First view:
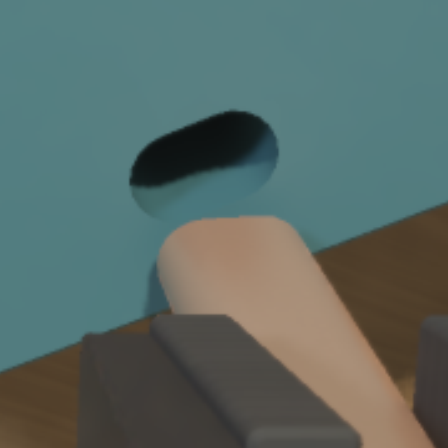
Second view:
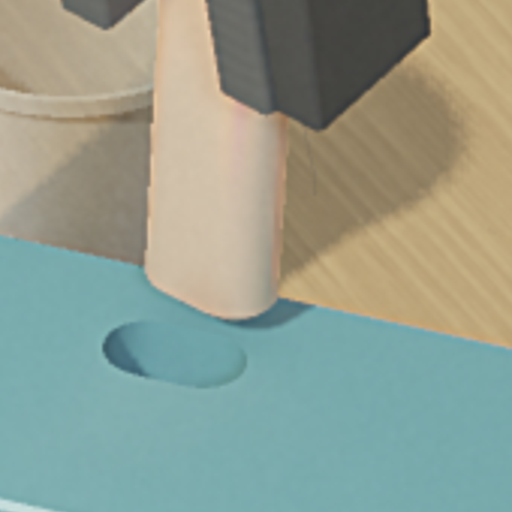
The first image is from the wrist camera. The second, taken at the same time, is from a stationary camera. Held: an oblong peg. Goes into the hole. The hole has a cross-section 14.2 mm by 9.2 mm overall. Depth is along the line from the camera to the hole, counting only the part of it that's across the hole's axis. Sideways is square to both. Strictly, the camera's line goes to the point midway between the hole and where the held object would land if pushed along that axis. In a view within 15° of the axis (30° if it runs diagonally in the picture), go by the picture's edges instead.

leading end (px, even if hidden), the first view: [228, 256]
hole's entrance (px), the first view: [203, 167]
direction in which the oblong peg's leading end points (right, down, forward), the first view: [0.00, -0.47, 0.88]
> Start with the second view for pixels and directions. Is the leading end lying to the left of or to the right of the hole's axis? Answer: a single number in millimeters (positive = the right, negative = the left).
3
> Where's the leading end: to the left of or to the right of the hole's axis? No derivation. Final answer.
right
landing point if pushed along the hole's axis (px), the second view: [210, 307]
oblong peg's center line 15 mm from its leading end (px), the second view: [218, 160]
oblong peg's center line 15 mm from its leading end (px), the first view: [264, 327]
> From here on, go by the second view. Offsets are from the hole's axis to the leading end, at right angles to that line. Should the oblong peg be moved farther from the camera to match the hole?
No
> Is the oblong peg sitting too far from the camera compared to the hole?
Yes
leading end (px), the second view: [211, 288]
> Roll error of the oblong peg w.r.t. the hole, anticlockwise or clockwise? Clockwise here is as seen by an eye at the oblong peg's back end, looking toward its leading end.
clockwise
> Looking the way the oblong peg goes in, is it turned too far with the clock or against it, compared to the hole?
With it
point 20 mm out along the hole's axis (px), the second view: [183, 181]
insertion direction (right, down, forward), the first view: [0.00, -0.47, 0.88]
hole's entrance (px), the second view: [174, 354]
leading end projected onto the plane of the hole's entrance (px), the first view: [223, 247]
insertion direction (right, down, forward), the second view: [-0.04, 0.85, 0.53]
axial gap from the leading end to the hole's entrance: 2 mm
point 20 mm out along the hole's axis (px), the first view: [251, 254]
